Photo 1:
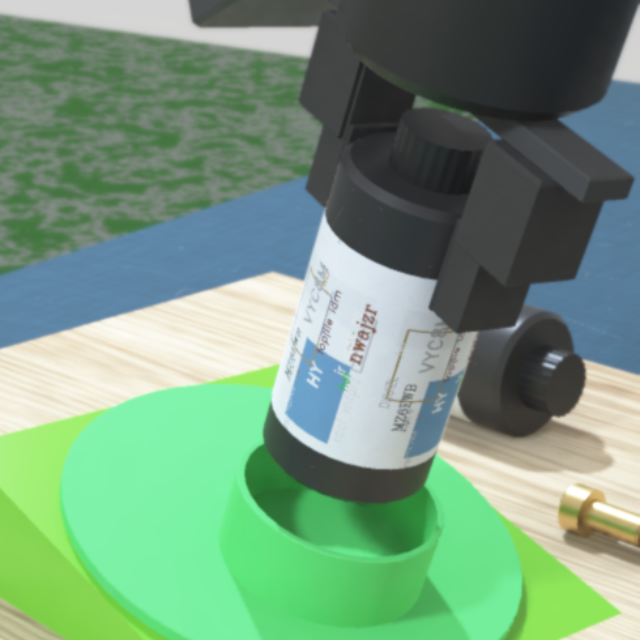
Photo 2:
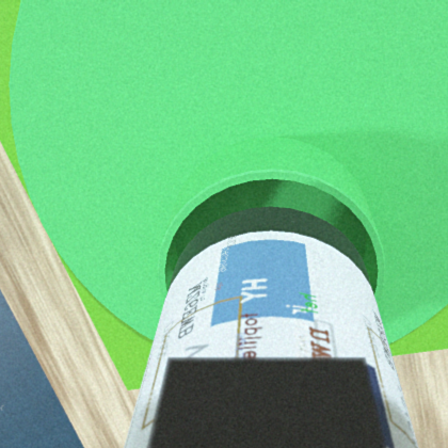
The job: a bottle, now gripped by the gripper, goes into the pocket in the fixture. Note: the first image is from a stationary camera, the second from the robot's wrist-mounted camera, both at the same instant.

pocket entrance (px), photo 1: [340, 492]
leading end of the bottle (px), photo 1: [343, 455]
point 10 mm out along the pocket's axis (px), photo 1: [350, 463]
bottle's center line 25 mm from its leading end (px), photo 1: [368, 379]
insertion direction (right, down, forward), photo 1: [-0.20, 0.84, 0.50]
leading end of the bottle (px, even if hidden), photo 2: [270, 298]
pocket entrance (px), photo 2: [271, 286]
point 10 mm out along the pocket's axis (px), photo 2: [271, 308]
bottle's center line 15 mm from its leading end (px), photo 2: [270, 337]
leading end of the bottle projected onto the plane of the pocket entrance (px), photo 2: [269, 275]
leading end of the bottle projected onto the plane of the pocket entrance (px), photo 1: [334, 486]
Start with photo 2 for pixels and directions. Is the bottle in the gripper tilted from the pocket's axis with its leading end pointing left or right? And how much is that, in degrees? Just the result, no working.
0°
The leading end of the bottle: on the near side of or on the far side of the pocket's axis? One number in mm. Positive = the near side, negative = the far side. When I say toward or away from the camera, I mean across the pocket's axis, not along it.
+3
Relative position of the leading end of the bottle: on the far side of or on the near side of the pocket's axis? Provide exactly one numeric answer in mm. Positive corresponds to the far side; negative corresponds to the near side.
-3
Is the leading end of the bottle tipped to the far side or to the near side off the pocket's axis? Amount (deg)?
0°
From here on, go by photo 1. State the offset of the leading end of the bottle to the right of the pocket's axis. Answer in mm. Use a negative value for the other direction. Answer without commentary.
-2
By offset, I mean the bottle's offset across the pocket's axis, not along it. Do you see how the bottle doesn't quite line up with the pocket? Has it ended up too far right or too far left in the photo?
It's ended up too far left.
